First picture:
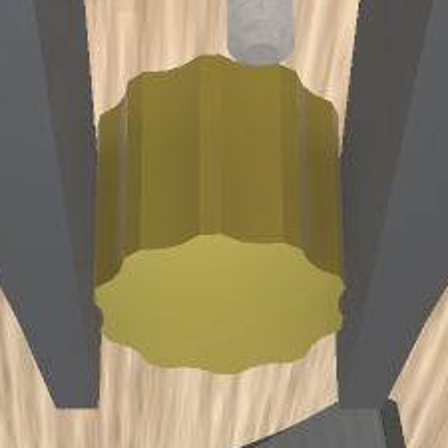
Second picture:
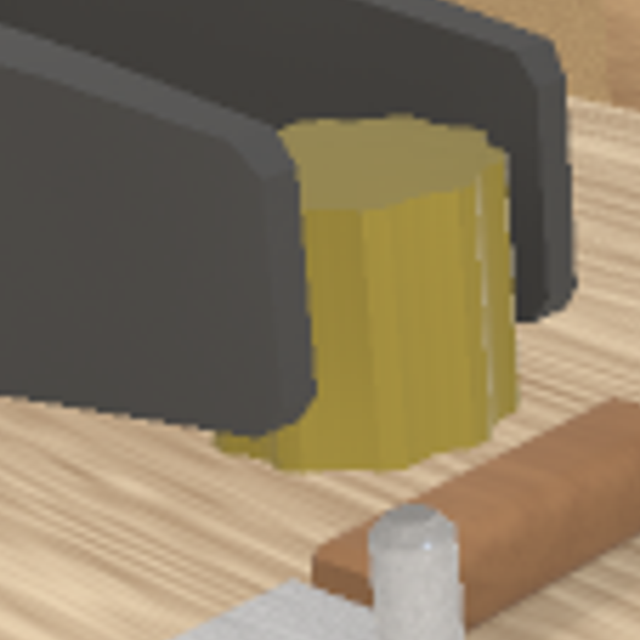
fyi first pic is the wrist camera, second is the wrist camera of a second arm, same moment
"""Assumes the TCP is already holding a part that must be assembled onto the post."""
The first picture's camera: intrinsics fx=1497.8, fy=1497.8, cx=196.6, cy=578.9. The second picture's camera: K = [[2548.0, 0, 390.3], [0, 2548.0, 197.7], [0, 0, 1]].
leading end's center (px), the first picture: [218, 139]
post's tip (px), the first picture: [261, 56]
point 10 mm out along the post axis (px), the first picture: [263, 154]
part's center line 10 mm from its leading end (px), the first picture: [219, 243]
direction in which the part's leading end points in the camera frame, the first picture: [0.00, -0.93, 0.38]
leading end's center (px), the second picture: [360, 409]
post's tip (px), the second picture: [410, 514]
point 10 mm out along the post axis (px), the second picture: [400, 370]
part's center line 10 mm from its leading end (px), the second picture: [348, 258]
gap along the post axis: 0.0085 m
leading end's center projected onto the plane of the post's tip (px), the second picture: [370, 533]
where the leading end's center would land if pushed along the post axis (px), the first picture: [218, 56]
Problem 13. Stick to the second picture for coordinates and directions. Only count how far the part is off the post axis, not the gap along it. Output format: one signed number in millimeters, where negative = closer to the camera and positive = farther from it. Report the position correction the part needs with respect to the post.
2.4
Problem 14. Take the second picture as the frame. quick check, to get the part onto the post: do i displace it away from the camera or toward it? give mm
away from the camera, 2.4 mm
